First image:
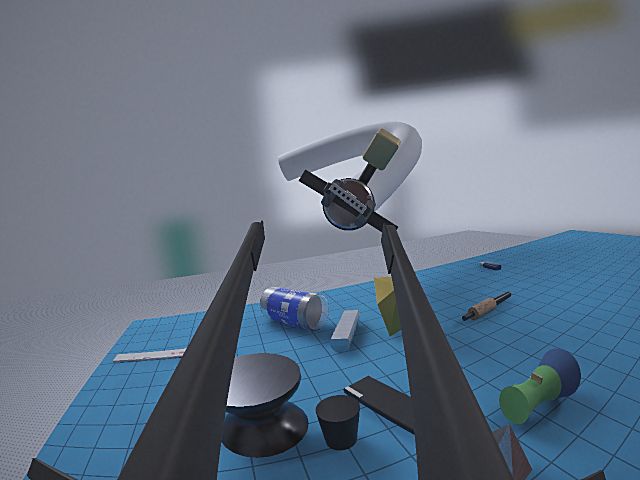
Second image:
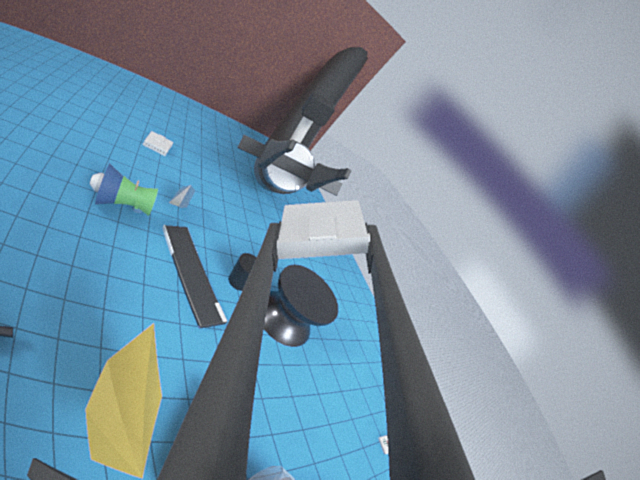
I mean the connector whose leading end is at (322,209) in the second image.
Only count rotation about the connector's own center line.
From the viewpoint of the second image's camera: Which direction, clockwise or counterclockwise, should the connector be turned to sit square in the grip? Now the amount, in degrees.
5 deg clockwise
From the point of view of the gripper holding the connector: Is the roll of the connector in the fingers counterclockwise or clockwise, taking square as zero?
Counterclockwise
